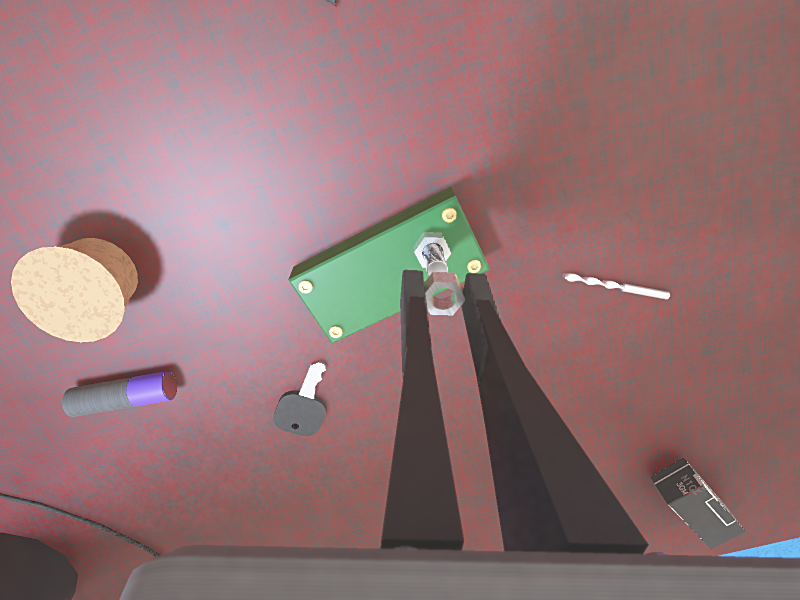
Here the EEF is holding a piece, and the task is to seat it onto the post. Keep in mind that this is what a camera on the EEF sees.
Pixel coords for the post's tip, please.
[437, 270]

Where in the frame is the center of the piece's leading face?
[441, 287]

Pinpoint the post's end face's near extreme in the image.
[435, 261]

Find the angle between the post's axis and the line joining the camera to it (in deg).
24°

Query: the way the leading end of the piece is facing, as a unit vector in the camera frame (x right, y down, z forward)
[-0.02, -0.54, 0.84]

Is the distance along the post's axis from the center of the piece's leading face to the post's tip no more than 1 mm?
No

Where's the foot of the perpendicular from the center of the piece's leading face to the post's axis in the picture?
[442, 288]

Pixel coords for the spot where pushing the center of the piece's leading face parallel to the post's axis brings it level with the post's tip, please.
[437, 270]

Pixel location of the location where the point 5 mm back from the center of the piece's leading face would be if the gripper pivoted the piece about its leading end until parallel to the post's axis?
[443, 294]

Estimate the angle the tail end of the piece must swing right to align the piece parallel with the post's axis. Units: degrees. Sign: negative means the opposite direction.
+3

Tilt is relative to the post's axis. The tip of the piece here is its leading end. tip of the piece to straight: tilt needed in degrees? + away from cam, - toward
+6°

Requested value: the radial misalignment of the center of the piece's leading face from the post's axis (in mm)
0.2 mm
